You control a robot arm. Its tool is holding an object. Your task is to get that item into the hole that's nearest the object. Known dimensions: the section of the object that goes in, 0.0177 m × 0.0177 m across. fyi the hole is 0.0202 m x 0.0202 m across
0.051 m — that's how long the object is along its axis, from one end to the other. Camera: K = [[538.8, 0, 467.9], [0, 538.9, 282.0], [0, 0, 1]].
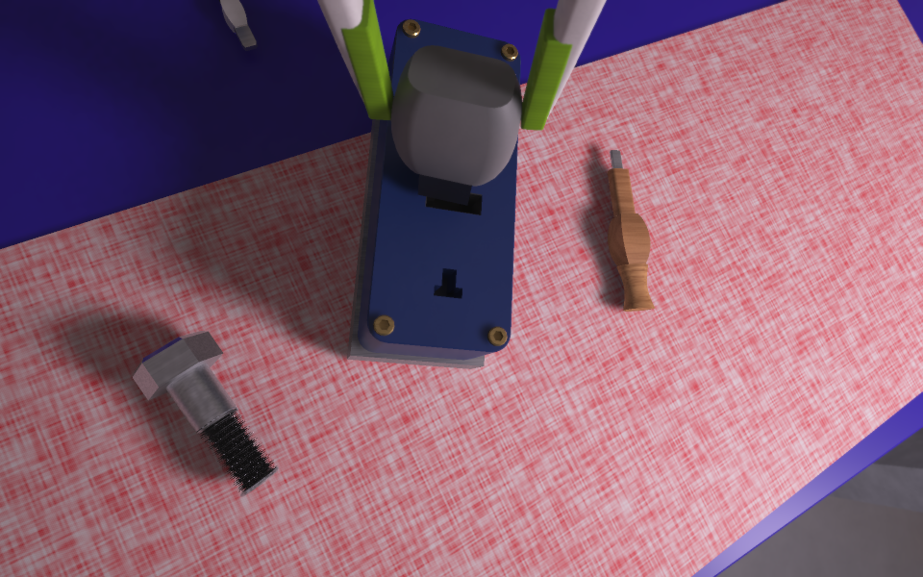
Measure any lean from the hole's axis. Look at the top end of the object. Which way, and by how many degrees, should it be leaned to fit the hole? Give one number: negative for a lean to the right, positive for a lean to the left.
-9°
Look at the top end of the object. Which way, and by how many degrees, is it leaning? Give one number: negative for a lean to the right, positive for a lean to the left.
+9°
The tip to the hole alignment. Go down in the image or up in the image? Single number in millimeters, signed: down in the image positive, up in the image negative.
0.1
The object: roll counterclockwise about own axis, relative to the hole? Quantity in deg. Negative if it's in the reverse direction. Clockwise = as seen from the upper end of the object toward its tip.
-9
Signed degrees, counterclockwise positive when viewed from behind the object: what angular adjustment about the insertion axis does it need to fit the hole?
+9
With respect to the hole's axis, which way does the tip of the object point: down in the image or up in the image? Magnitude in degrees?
10° down
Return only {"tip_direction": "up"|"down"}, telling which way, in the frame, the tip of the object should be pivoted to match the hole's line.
{"tip_direction": "up"}
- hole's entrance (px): (455, 184)
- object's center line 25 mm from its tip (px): (453, 136)
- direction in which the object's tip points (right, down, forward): [-0.12, 0.38, 0.92]
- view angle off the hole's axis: 27°
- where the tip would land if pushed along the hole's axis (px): (445, 182)
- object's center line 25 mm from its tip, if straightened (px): (466, 149)
